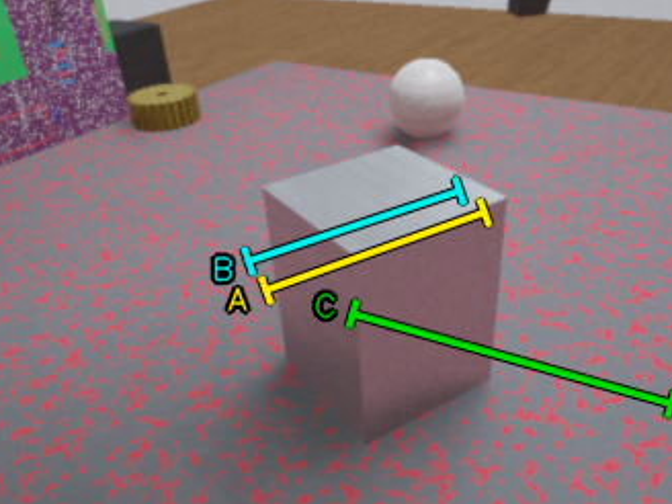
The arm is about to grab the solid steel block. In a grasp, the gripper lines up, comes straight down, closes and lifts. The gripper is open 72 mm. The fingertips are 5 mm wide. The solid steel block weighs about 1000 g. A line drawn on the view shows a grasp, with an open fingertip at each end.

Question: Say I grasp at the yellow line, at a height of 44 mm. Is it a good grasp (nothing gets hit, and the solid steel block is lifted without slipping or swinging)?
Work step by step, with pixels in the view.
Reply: Open fingertips: (266, 290) and (484, 212)
Way in: clear.
The fingers overlap it by 17 mm from their tips.
Width at the pads: 46 mm
Once gripped, the pads press on it head-on.
Weight: about 1000 g
Center of mass: (382, 288), 1 mm horizontally from the middle of where it's gripped
The pads can hold that.
Answer: Yes.
